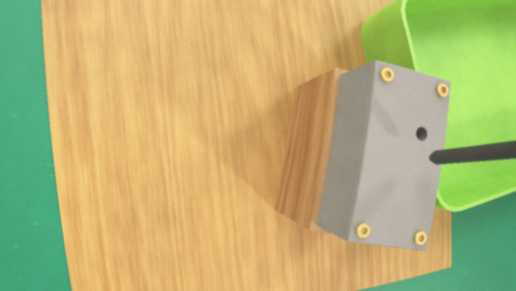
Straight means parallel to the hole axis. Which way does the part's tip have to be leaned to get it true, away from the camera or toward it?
Away

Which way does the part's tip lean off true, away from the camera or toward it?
Toward

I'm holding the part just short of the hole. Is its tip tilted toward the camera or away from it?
Toward the camera.

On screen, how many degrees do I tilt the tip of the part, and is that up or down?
4°, up

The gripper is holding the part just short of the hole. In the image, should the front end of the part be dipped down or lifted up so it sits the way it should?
up

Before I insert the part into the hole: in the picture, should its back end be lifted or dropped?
Dropped

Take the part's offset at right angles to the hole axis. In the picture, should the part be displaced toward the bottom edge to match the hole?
No

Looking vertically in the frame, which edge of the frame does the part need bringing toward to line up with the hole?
The top edge

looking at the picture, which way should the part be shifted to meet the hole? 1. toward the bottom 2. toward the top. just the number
2

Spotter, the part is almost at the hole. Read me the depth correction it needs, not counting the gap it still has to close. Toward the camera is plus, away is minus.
-4 mm
